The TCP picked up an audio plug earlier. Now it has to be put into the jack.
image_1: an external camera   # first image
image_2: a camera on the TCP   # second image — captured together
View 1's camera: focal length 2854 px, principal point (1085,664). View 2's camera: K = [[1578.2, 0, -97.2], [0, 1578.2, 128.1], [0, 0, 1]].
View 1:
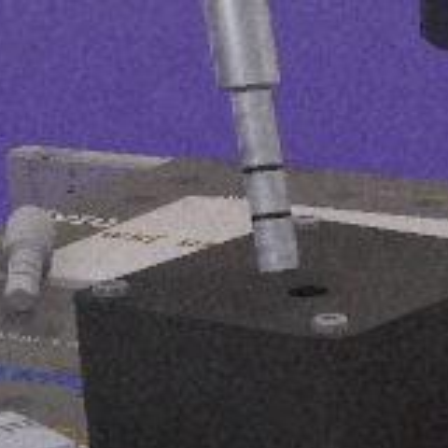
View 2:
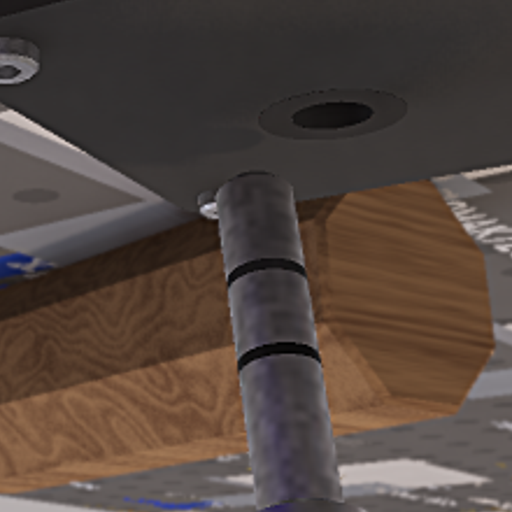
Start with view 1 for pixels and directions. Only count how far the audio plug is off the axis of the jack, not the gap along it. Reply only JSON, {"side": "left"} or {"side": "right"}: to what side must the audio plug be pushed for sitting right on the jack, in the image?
{"side": "right"}
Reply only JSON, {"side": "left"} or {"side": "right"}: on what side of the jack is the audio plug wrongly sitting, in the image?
{"side": "left"}
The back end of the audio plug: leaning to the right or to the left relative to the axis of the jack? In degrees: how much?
Left, 5°
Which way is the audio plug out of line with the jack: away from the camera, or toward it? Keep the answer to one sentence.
It is out of line toward the camera.
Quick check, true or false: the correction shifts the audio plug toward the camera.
False
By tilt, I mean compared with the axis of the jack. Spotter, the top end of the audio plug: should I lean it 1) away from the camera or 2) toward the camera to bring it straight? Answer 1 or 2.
2
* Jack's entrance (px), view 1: (308,291)
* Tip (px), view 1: (281,275)
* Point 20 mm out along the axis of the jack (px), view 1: (299,170)
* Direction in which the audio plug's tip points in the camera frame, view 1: [0.12, 0.98, 0.16]
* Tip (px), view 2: (252,185)
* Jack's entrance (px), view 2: (331,115)
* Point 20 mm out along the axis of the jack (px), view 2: (355,355)
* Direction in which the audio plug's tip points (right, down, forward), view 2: [0.01, -0.81, 0.58]
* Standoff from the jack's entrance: 4.5 mm
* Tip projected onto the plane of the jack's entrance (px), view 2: (248,135)
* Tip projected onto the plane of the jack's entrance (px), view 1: (283,303)
